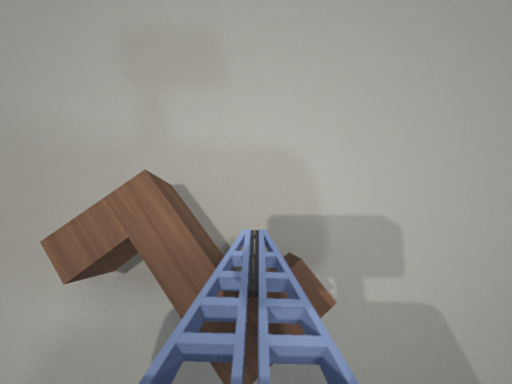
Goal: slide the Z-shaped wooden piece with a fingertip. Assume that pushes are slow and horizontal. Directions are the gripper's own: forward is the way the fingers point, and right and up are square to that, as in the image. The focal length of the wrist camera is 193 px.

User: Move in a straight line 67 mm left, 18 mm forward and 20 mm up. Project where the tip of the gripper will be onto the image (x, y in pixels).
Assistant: (134, 180)

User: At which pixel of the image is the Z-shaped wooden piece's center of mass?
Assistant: (195, 265)

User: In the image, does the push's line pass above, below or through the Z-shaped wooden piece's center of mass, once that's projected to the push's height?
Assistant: Above it

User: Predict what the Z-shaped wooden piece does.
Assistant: It slides, and turns counterclockwise by about 15° (seen from above).
